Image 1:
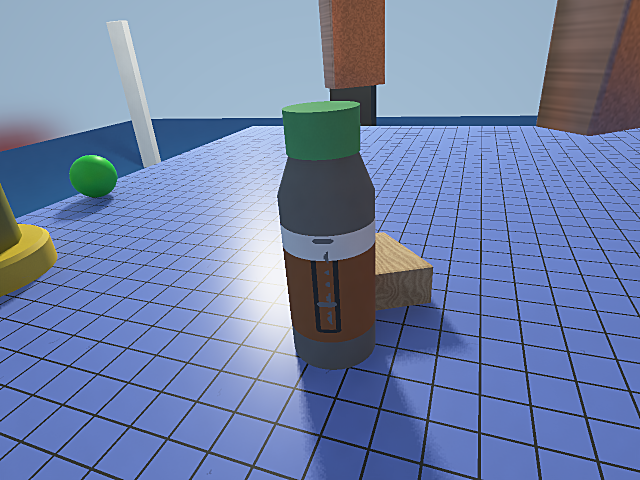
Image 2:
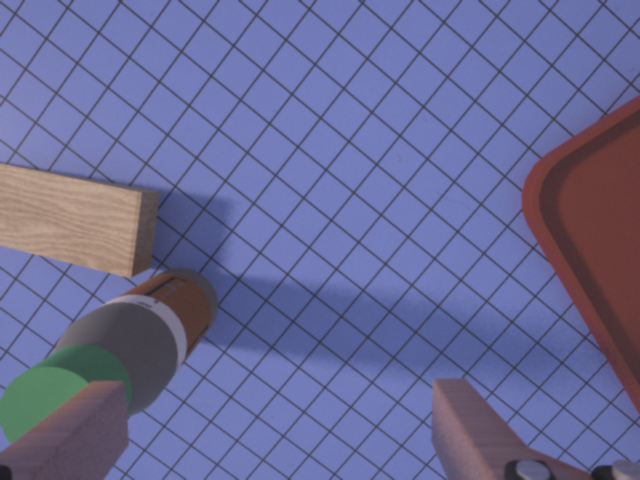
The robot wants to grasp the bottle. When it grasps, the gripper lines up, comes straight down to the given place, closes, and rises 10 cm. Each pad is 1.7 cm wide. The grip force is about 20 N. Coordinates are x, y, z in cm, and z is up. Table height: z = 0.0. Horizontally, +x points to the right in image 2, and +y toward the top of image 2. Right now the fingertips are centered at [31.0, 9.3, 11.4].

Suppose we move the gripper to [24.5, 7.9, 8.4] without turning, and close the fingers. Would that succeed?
Yes

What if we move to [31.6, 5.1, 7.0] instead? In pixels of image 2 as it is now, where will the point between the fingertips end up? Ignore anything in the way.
[308, 456]

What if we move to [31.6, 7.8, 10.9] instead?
[304, 455]
